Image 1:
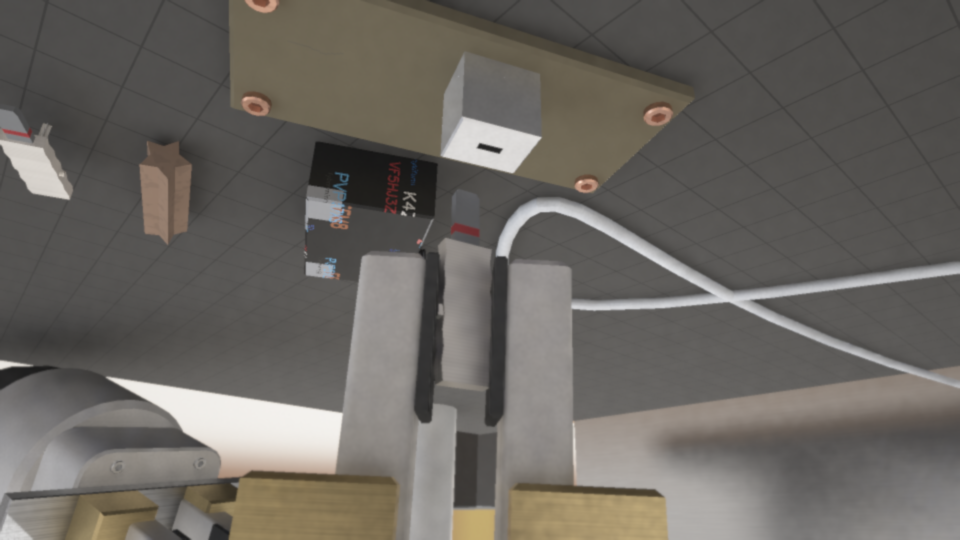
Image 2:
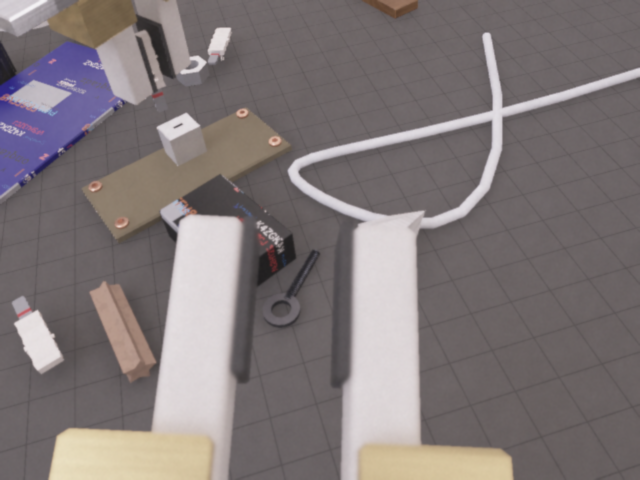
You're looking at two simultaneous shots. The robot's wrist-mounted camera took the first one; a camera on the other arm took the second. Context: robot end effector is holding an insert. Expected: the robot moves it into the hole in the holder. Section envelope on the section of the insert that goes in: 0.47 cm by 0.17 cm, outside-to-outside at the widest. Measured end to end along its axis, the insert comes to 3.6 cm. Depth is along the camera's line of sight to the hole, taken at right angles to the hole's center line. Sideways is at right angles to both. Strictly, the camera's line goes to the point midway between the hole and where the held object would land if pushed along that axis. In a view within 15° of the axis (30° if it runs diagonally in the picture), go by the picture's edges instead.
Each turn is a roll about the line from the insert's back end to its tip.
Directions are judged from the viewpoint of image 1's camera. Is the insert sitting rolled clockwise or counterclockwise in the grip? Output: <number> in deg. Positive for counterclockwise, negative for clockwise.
-25
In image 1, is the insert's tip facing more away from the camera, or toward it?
Away
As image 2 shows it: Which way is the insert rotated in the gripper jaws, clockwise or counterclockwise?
Clockwise
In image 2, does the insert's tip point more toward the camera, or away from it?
Away
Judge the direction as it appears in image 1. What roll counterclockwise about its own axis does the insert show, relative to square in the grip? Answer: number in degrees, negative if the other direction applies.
-25
